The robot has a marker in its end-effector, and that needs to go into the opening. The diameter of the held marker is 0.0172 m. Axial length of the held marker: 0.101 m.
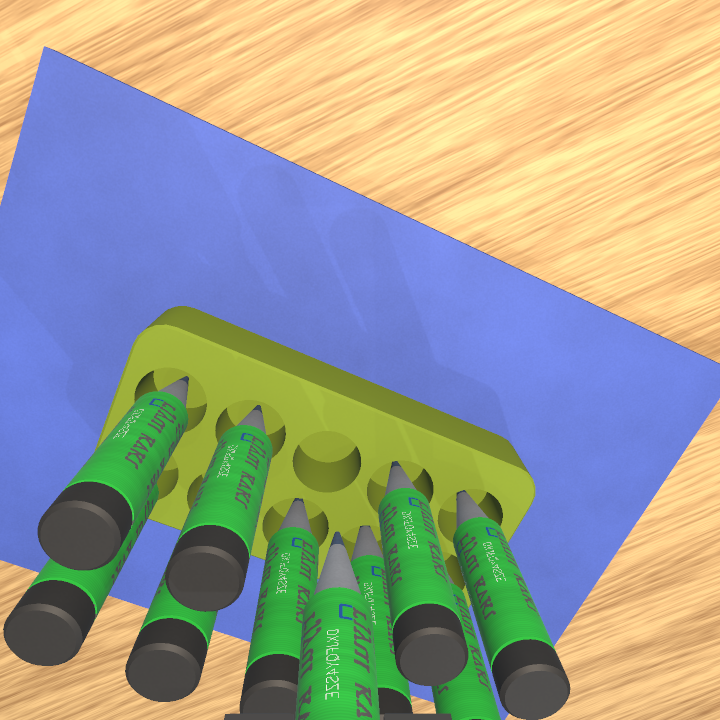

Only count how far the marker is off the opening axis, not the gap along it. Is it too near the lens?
No
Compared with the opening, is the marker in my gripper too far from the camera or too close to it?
It's too far from the camera.
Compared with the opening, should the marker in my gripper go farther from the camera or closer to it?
It should go closer to the camera.
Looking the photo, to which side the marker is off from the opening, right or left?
Right
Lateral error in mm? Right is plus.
4 mm
